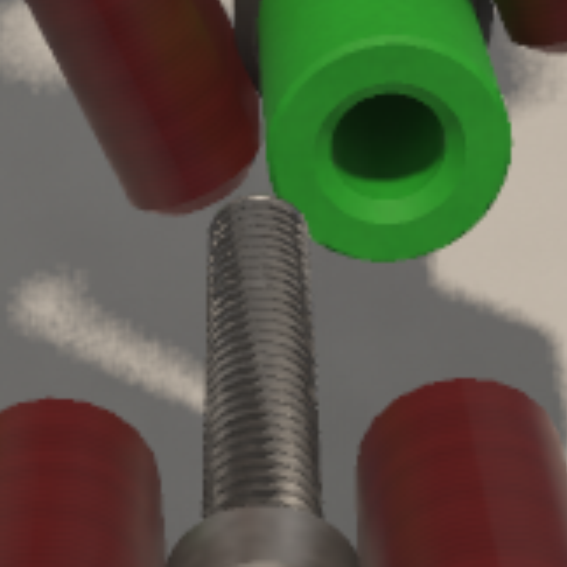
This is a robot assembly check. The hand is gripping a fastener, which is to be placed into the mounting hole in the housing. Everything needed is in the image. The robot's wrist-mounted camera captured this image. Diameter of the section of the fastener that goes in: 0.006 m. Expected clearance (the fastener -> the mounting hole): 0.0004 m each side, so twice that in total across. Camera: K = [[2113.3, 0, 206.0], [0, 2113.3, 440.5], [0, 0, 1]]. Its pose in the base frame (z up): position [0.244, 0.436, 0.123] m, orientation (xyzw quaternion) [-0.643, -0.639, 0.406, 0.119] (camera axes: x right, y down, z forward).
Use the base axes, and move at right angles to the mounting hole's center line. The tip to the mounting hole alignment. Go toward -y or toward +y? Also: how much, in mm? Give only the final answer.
+y, 8.1 mm
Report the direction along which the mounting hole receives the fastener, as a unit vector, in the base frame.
[-0.95, -0.24, -0.20]
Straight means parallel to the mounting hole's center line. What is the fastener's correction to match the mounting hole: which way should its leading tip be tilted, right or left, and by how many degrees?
Left, 2 degrees
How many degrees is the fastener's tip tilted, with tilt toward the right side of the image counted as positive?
2°
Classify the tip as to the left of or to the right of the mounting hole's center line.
left
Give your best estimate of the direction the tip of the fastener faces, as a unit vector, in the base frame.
[-0.98, -0.17, -0.06]
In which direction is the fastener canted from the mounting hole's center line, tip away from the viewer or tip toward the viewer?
toward
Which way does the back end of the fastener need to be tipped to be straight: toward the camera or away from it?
The back end needs to be tipped toward the camera.
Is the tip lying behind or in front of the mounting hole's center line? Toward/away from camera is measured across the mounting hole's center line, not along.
behind
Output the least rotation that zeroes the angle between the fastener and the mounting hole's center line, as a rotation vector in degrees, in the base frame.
[1, -8, 4]
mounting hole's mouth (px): (389,154)
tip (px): (258,234)
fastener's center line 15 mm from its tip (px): (260,399)
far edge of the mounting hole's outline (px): (395,207)
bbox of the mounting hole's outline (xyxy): [331, 100, 448, 207]
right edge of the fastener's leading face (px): (308,229)
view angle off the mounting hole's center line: 24 degrees
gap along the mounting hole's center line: 3.7 mm
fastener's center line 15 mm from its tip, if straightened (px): (266,362)
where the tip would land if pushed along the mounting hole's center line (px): (257,207)
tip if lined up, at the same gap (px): (394,181)
